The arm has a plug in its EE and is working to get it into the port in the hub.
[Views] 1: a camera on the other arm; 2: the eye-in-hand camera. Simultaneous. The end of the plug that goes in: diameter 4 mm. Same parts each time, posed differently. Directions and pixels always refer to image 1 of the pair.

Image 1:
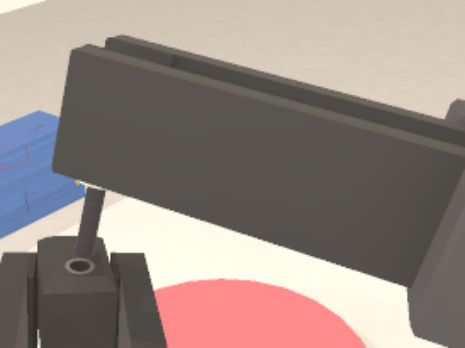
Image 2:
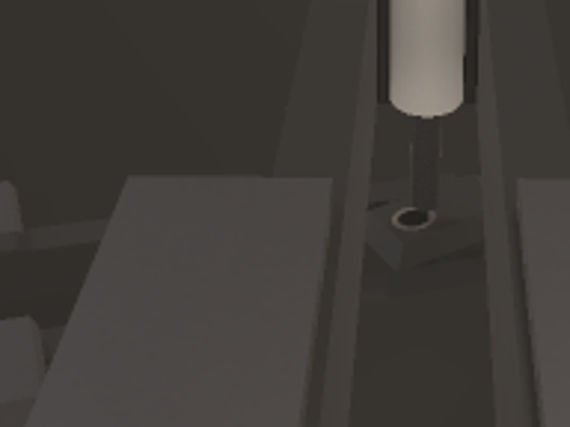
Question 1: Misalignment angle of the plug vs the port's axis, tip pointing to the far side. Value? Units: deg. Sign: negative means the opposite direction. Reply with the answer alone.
-2
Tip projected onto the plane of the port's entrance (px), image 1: (83, 262)

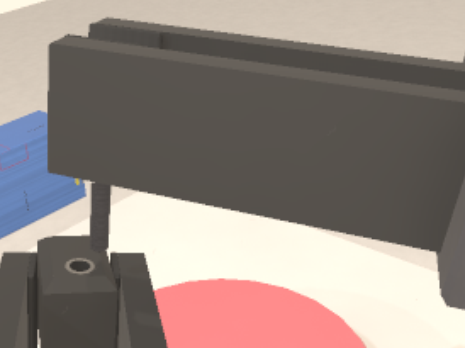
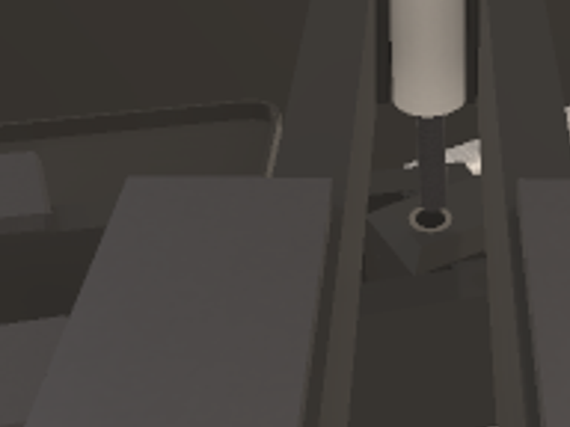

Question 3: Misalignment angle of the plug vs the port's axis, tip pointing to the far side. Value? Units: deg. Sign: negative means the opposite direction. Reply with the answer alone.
2
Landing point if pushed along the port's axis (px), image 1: (97, 269)

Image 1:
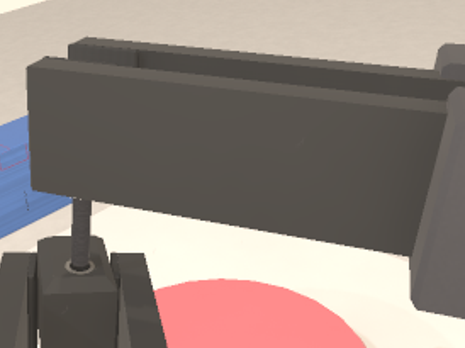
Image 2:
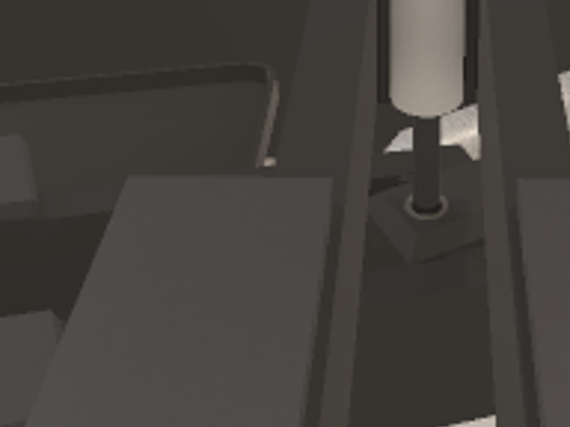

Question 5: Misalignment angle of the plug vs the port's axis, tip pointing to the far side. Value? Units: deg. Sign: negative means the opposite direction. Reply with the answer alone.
0
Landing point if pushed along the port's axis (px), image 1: (79, 266)

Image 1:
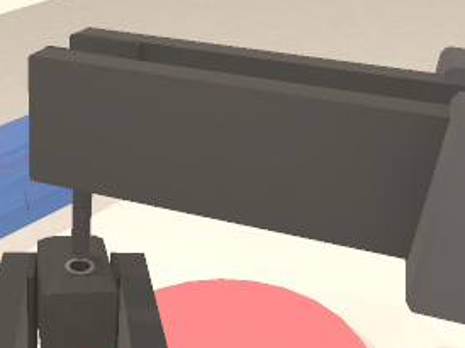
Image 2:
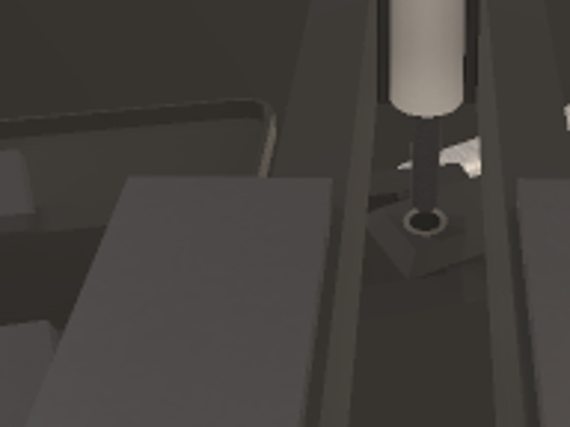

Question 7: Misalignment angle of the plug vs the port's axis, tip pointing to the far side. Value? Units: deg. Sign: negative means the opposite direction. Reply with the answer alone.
0
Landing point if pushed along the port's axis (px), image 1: (79, 266)

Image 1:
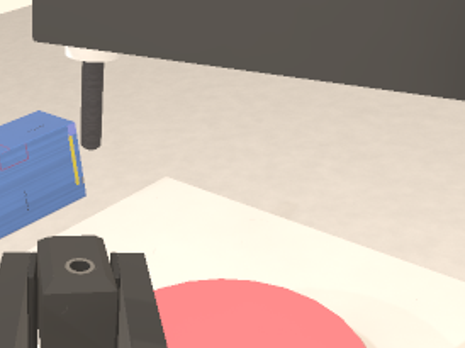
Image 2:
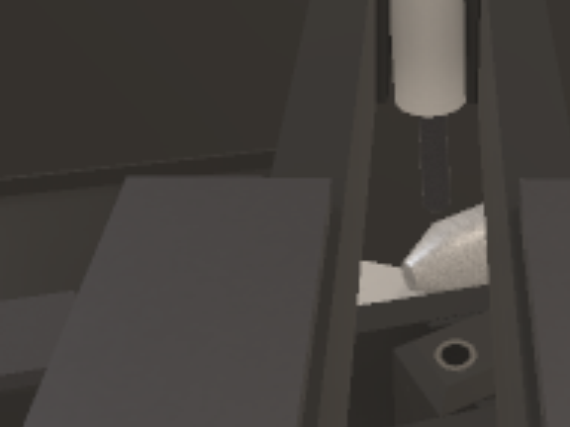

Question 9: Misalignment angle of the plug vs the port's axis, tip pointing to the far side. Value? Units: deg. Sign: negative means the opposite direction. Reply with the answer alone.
2
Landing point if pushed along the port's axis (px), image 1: (85, 274)

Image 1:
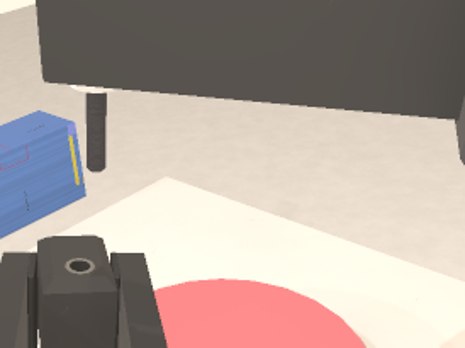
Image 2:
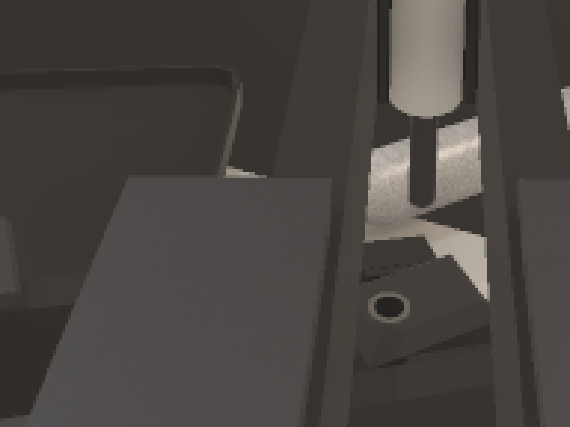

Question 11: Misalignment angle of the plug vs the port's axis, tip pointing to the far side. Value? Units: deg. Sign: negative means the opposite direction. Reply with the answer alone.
2
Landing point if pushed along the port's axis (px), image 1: (92, 260)
